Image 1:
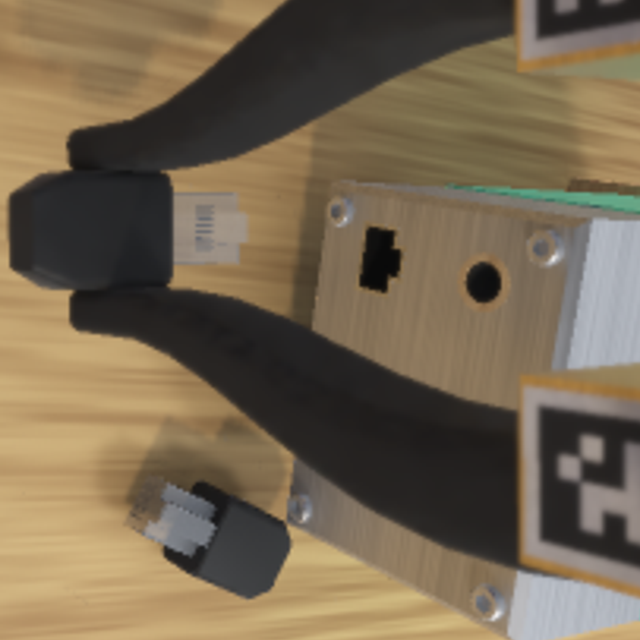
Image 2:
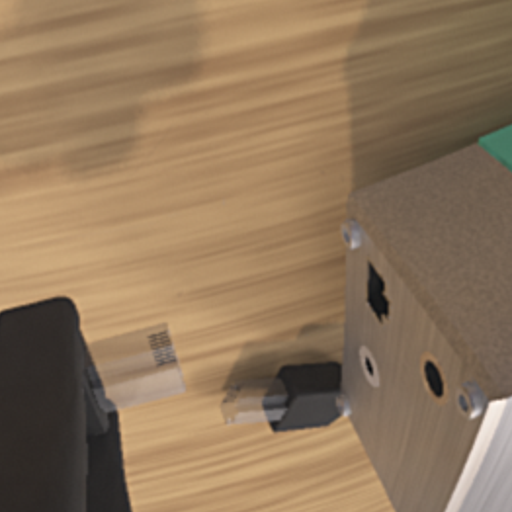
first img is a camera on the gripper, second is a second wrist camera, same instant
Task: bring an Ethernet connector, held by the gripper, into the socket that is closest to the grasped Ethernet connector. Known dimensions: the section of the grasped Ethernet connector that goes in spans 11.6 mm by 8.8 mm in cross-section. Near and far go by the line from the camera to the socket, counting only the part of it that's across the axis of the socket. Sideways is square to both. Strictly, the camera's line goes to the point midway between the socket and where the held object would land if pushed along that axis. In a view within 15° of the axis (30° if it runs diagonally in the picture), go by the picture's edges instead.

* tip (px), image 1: [226, 228]
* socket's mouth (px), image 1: [376, 259]
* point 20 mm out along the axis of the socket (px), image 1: [297, 258]
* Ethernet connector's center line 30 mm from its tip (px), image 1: [72, 230]
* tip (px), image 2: [177, 357]
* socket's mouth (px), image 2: [375, 292]
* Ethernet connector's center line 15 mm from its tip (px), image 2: [94, 379]
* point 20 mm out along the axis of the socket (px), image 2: [280, 328]
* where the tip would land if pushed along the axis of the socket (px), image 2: [385, 284]
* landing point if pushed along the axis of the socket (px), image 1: [395, 233]
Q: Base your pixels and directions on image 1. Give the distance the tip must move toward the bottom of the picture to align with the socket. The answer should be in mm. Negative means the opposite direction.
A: 5.0
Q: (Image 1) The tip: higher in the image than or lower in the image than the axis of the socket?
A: higher
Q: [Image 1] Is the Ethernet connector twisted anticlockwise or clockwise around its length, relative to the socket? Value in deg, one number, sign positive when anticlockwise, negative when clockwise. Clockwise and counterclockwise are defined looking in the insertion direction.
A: 9
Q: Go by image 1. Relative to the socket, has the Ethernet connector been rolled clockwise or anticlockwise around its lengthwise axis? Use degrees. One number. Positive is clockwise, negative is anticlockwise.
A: -9
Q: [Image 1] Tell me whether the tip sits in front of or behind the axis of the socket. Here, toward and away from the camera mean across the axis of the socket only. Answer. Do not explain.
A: in front
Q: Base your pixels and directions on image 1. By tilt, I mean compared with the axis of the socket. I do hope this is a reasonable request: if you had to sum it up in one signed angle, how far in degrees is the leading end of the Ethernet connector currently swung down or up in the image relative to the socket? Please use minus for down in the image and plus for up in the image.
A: +2°
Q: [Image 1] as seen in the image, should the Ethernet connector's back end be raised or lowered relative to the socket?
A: it should be raised.
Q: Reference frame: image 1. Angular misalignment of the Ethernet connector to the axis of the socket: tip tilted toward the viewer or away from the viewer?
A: toward
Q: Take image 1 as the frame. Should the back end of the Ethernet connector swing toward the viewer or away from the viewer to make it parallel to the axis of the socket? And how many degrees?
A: toward, 3 degrees
